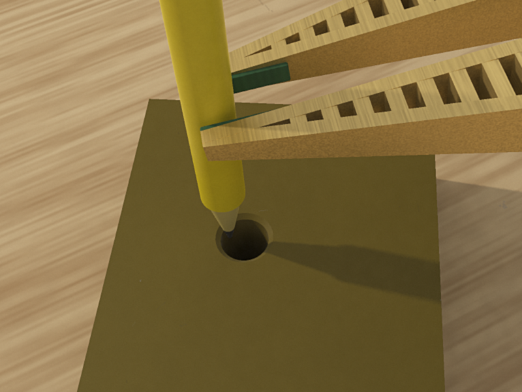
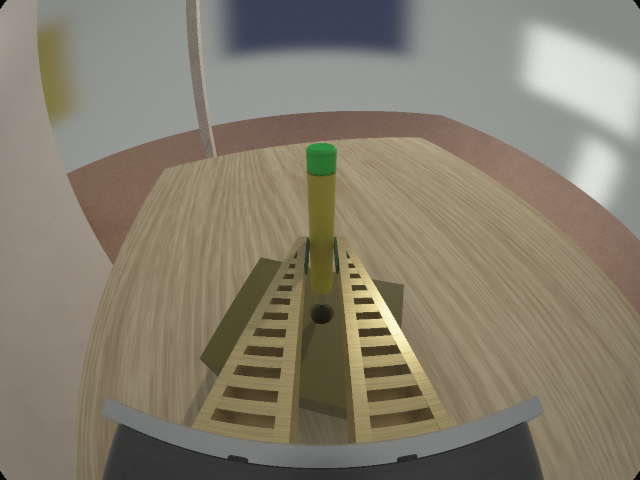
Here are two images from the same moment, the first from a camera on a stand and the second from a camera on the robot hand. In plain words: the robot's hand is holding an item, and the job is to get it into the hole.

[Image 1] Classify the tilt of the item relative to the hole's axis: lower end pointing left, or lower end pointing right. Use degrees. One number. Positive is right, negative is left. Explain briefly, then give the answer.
Lower end at (230, 236)
50 mm back along its center line: (210, 120)
If it were straight, that would be at (210, 120)
The difference has a component of 0.0 px left
At about 4.41 px/mm, that's 0.0 / 4.41 = 0.0 mm
Its top leans asin(0.0 / 50) = 0° that way
=> 0
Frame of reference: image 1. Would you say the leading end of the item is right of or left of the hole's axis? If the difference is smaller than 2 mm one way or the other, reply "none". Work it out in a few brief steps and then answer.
Lower end at (230, 236), hole at (244, 237)
Gap along the axis ≈ 1.4 mm
Pushed straight in, it lands at (230, 239)
Its miss has a component of 14.0 px left
Scale that way ≈ 3.52 px/mm
Offset = 14.0 / 3.52 = 4.0 mm
=> Left
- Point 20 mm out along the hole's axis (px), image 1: (238, 197)
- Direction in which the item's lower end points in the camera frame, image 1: [0.05, 0.57, 0.82]
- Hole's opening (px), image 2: (321, 313)
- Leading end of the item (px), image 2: (321, 307)
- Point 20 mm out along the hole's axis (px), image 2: (321, 294)
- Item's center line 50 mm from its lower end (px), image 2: (321, 248)
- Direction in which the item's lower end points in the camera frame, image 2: [0.01, 0.77, 0.64]
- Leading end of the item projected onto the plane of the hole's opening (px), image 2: (321, 308)
